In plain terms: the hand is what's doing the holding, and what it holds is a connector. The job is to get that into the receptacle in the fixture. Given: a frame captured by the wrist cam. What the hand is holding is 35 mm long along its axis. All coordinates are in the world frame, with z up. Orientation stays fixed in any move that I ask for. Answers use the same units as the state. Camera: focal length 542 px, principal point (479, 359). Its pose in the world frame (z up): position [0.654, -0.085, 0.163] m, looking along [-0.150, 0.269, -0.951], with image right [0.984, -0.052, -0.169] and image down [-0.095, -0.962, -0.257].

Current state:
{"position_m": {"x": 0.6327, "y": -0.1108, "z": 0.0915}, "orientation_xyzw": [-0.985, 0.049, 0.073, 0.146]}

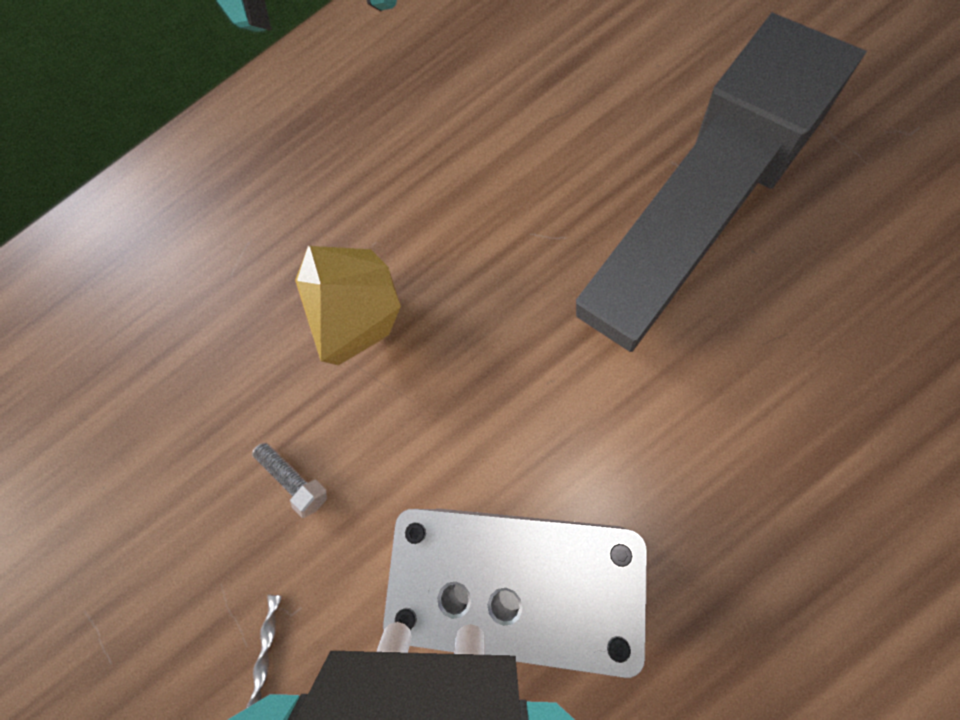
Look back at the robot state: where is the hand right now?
{"x": 0.6327, "y": -0.1108, "z": 0.0915}
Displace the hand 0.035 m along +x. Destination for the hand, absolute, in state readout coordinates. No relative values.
{"x": 0.6677, "y": -0.1108, "z": 0.0915}
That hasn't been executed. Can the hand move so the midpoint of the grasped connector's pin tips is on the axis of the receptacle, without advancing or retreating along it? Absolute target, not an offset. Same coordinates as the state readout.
{"x": 0.6334, "y": -0.1119, "z": 0.0915}
